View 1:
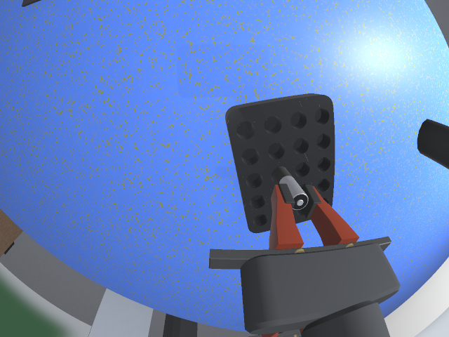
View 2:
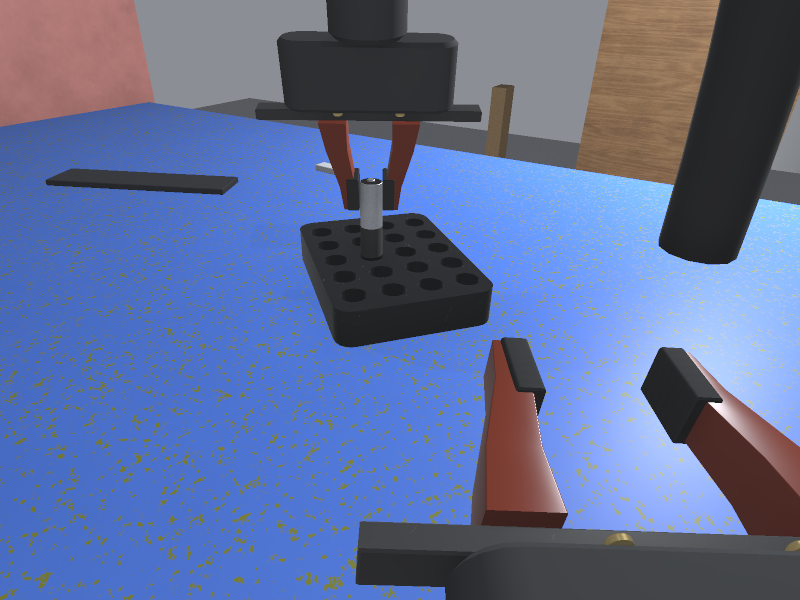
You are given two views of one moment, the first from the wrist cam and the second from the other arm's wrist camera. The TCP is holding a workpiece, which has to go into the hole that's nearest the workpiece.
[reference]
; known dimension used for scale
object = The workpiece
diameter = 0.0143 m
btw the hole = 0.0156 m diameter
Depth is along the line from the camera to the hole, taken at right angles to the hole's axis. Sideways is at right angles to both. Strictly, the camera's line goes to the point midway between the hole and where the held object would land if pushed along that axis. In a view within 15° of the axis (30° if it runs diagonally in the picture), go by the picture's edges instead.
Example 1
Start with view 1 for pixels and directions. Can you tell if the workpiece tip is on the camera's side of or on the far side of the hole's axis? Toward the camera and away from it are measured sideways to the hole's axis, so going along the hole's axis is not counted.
Camera's side
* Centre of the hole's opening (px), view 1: (279, 175)
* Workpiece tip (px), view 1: (279, 173)
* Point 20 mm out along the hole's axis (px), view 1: (285, 185)
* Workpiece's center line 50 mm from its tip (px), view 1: (299, 202)
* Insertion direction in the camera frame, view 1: [-0.05, -0.40, 0.92]
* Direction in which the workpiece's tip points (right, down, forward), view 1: [-0.05, -0.40, 0.92]
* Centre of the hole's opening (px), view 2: (371, 255)
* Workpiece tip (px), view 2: (371, 254)
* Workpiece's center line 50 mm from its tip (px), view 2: (371, 181)
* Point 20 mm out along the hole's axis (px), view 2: (371, 227)
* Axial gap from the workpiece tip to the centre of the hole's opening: 0.1 mm
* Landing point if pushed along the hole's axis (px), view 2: (371, 254)
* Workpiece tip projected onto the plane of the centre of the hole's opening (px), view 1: (279, 173)
